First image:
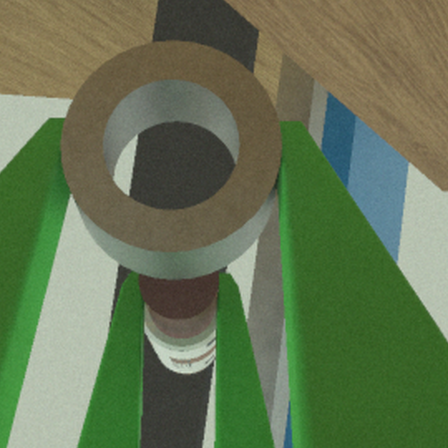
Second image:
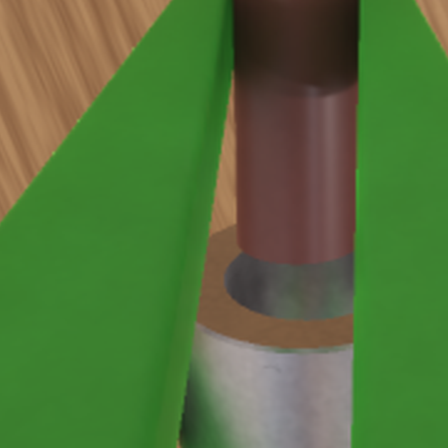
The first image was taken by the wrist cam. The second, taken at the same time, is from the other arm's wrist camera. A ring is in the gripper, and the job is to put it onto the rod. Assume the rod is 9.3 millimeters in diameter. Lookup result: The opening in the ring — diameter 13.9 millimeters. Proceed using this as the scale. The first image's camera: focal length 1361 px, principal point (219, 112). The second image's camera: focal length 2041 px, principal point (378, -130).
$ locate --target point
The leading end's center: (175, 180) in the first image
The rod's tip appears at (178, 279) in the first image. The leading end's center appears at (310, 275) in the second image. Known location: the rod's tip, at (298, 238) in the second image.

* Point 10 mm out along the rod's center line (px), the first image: (177, 269)
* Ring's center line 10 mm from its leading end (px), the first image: (172, 155)
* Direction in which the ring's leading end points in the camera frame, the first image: [0.00, 0.31, 0.95]
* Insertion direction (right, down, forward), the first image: [-0.01, 0.23, 0.97]
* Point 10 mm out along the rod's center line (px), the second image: (300, 361)
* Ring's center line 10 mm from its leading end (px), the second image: (313, 383)
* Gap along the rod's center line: 7.6 mm
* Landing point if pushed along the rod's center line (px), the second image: (309, 186)
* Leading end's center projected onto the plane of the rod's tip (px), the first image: (176, 192)

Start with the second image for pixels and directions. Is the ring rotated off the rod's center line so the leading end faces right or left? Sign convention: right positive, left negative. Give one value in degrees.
-1

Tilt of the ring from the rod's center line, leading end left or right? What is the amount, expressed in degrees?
Left, 1 deg

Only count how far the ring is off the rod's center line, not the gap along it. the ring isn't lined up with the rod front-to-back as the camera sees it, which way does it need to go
forward, toward the camera

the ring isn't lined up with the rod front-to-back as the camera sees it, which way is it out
back, away from the camera

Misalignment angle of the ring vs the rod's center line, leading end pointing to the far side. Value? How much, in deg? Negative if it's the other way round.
-5

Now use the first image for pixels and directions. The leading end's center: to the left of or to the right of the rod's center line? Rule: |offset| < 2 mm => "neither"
neither

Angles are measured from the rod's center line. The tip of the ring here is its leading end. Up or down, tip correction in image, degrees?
Up 5°
